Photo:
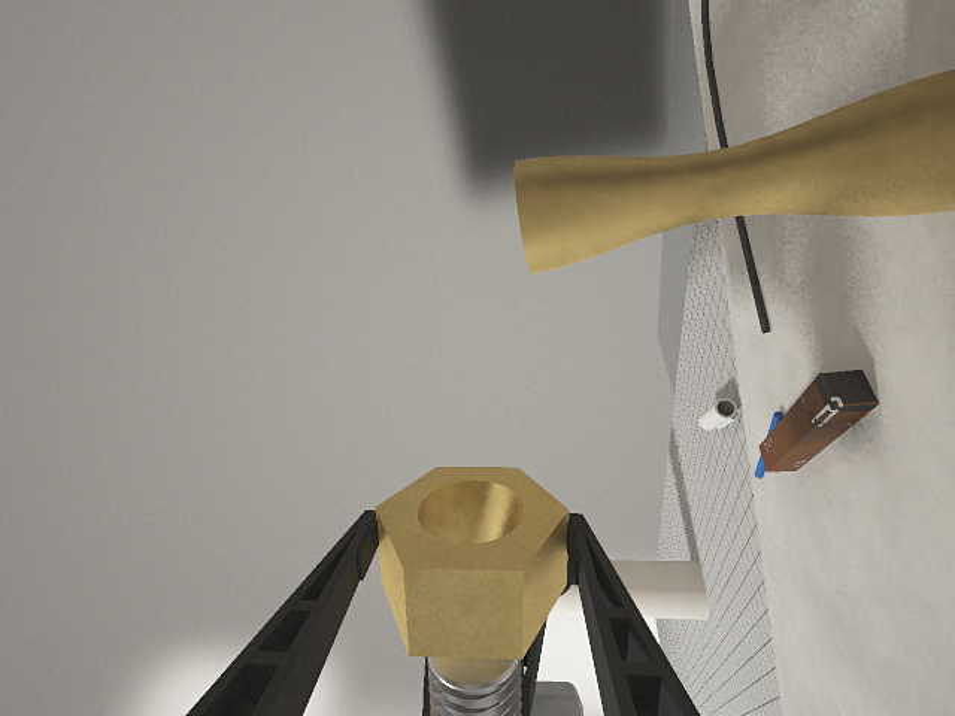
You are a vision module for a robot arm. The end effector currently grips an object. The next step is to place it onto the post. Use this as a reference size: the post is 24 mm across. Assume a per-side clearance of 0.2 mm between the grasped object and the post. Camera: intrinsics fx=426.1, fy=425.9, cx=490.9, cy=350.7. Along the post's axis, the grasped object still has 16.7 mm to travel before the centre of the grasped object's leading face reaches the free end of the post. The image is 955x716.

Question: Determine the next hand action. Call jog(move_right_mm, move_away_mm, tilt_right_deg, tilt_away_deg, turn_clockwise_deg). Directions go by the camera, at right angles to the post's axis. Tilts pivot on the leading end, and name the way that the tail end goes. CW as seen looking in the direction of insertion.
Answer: jog(0.0, 0.0, 0, 0, 0)

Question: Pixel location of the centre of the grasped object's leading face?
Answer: (473, 584)

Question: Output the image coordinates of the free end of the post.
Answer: (474, 641)

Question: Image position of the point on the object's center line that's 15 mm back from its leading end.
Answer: (471, 529)

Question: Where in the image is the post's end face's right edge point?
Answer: (517, 638)

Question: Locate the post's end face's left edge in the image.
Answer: (430, 643)

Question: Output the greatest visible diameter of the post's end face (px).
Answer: 88

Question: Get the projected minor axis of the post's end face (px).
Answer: 78

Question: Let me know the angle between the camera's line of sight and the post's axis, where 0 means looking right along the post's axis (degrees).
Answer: 43

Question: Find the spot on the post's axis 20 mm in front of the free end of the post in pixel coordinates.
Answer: (472, 572)

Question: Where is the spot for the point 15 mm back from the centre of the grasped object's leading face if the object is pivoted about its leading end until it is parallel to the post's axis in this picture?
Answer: (471, 529)

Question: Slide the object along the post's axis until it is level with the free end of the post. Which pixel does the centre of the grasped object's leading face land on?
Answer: (474, 641)
